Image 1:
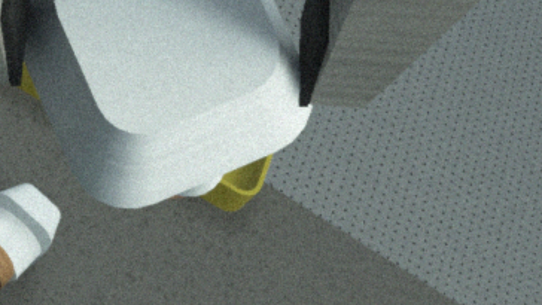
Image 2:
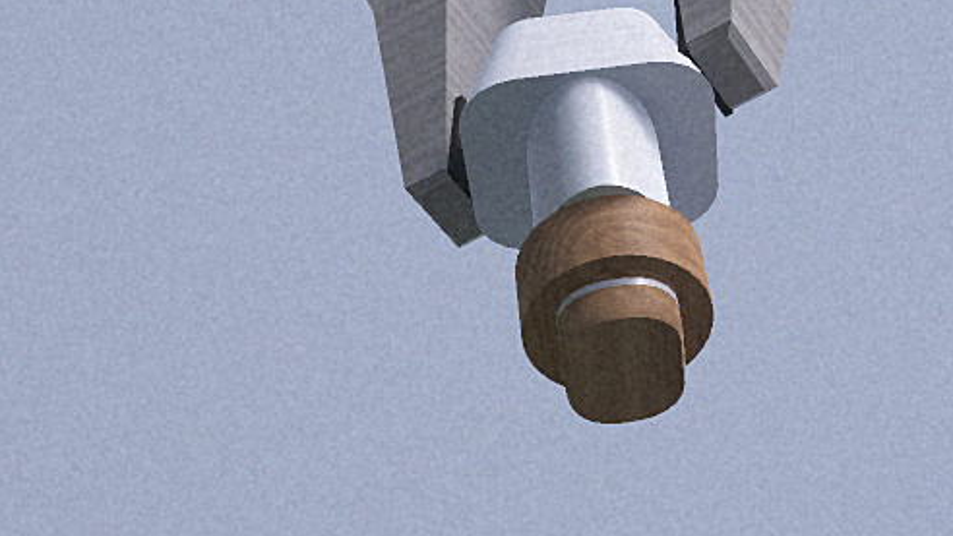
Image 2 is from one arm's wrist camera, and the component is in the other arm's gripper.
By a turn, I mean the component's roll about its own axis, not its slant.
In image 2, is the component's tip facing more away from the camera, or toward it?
toward

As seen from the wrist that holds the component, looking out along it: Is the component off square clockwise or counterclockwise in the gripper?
counterclockwise

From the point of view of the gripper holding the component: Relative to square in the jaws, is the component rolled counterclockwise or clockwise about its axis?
counterclockwise

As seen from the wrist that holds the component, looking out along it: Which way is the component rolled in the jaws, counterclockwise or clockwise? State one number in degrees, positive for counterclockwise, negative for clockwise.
27.6
